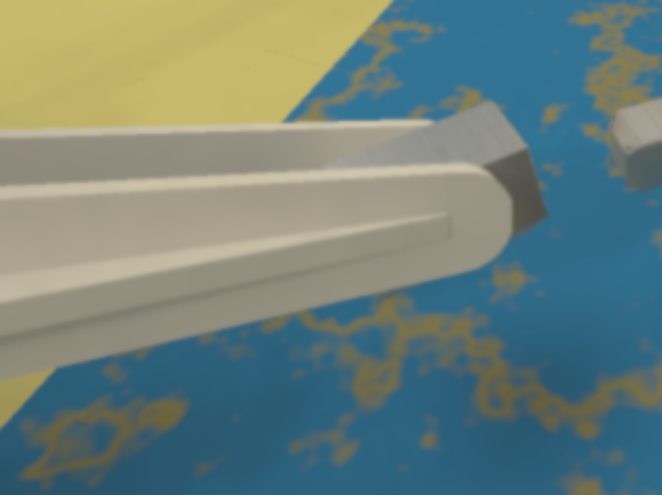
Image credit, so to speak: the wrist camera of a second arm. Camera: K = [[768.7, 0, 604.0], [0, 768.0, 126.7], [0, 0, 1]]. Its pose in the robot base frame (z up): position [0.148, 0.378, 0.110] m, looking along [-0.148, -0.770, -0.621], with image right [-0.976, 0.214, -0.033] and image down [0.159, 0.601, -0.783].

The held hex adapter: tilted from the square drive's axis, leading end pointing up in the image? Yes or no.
yes
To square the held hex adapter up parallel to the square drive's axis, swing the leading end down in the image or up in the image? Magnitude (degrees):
down, 7°
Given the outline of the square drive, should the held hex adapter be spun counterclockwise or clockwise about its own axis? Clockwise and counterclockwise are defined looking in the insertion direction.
counterclockwise
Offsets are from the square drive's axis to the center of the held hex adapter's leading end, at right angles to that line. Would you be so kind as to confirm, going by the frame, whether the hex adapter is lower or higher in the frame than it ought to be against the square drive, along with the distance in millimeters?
Higher, 2.5 mm
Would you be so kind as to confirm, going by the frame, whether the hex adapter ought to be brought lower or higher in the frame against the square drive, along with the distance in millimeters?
Lower, 2.5 mm
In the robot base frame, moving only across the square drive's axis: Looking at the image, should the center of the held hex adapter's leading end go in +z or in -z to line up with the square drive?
-z
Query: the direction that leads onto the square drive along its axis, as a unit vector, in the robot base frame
[-0.98, -0.17, 0.00]
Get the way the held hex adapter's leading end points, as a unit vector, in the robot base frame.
[-0.94, -0.35, 0.00]
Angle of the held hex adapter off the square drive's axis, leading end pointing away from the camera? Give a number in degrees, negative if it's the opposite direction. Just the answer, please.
8
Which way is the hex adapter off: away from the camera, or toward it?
toward
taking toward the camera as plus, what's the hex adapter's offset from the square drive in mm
+1.9 mm
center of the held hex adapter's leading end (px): [513, 167]
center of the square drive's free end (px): [618, 154]
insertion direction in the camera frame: [0.92, -0.26, 0.28]
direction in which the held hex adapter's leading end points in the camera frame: [0.84, -0.36, 0.40]
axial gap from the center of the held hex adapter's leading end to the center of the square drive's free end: 15.8 mm
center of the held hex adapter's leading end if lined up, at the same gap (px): [516, 184]
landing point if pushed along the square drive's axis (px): [617, 137]
